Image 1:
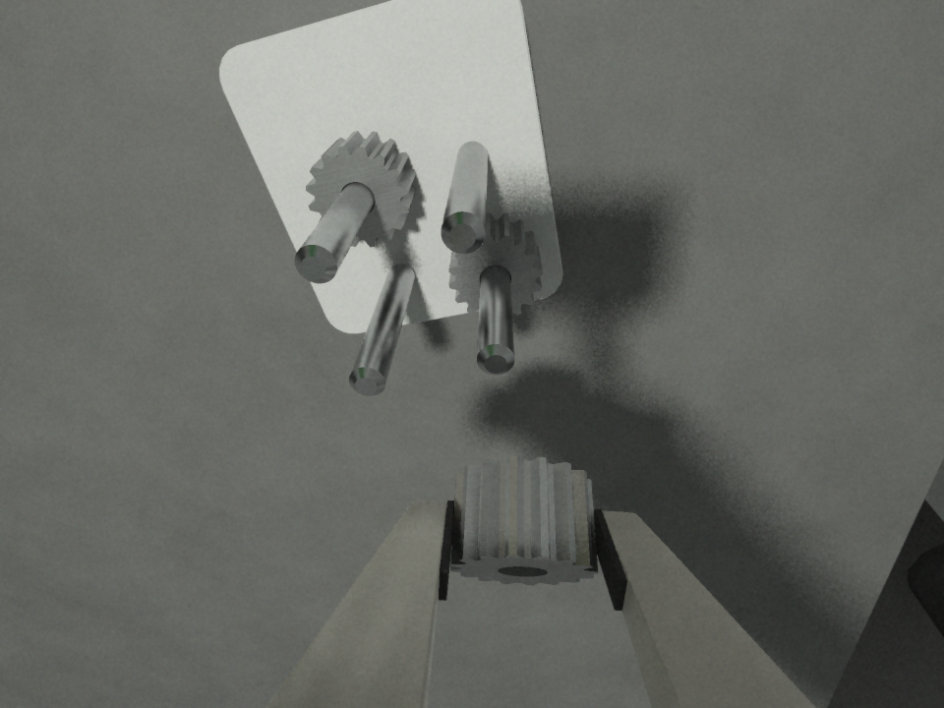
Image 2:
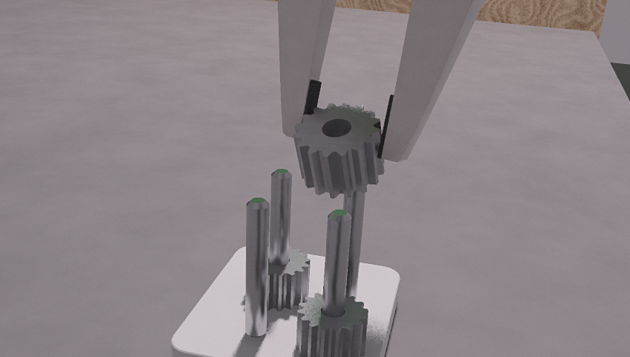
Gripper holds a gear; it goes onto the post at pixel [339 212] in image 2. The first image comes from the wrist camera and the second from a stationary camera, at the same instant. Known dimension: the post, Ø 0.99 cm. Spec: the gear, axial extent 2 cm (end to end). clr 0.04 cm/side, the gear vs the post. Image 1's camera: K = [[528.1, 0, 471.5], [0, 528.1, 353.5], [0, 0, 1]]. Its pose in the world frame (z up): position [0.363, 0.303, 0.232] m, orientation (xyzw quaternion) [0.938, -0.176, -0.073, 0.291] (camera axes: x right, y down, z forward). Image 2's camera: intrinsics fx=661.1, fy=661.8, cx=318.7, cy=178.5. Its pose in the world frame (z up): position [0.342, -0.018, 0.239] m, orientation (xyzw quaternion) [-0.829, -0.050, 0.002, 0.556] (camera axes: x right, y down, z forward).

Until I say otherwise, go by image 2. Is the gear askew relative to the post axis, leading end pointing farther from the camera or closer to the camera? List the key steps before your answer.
If it were straight, the gear would be seen about 69° from end-on
It's seen about 49° from end-on
Its rear end leans 69 - 49 = 20° closer to the camera, so its leading end points farther from the camera
Answer: farther

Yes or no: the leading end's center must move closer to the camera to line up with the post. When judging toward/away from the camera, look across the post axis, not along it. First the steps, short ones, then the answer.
Image 2: leading end at x=342, y=169, post at x=339, y=212
Image 1: leading end at x=522, y=481, post at x=495, y=364
Let g be the gap along the axis, d the offset away from image 2's camera, and s the offset to the right in image 2
s ≈ 0.0 mm
In image 2 it looks 16.0 mm out along the axis: 0.91 g + 0.43 d = 16.0
In image 1 it looks 27.3 mm out along the axis: 0.59 g - 0.75 d - 0.3 s = 27.3
Solving: g = 25.4 mm, d = -16.5 mm
Answer: no

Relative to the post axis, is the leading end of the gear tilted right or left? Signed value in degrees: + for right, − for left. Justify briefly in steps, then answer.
Leading end at x=342, y=169
10 mm back along its center line: x=339, y=148
If it were straight, that would be at x=344, y=144
The difference has a component of 4.5 px left
At about 2.74 px/mm, that's 4.5 / 2.74 = 1.6 mm
Its rear end leans asin(1.6 / 10) = 9° that way, so its leading end points right
Answer: 9
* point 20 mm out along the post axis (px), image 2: x=343, y=167
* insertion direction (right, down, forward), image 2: [-0.05, 0.92, 0.38]
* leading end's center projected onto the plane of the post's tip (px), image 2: x=338, y=230
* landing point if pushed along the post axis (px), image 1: x=518, y=409
